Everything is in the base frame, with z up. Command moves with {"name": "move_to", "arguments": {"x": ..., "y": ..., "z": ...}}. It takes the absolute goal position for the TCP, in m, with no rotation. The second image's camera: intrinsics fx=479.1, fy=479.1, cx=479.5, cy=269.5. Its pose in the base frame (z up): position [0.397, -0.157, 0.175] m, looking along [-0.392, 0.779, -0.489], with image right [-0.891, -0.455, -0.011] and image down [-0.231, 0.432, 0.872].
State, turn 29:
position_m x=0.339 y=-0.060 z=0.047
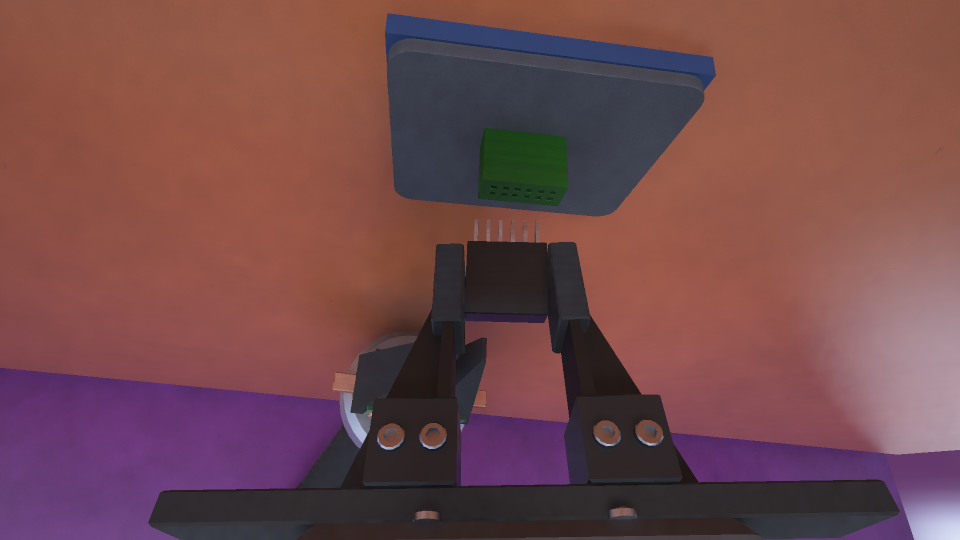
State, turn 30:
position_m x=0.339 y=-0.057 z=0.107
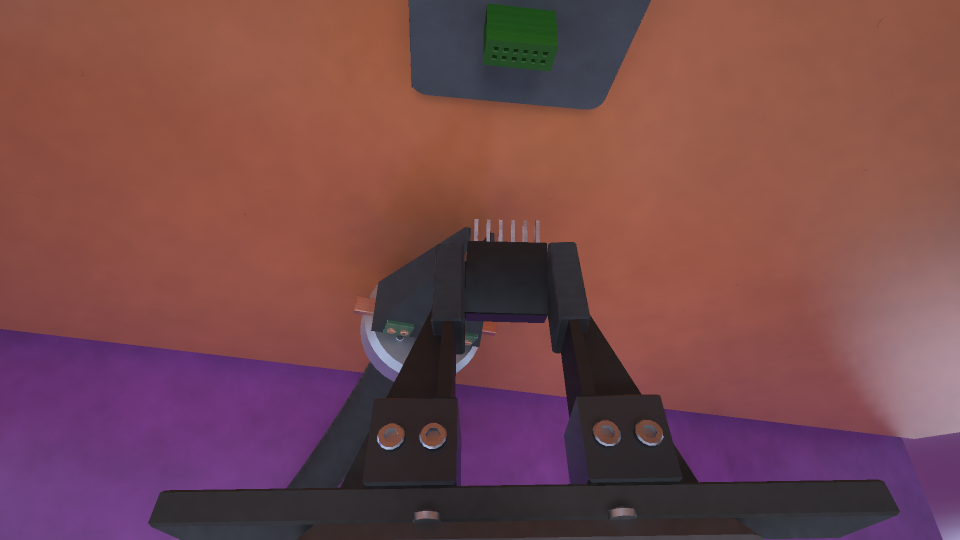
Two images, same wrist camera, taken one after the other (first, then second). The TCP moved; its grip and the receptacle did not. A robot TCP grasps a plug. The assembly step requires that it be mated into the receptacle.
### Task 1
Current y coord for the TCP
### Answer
-0.057
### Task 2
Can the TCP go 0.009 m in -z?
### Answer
{"name": "move_to", "arguments": {"x": 0.339, "y": -0.057, "z": 0.098}}
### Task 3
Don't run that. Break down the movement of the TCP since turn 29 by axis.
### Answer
x=0.000 y=0.003 z=0.060
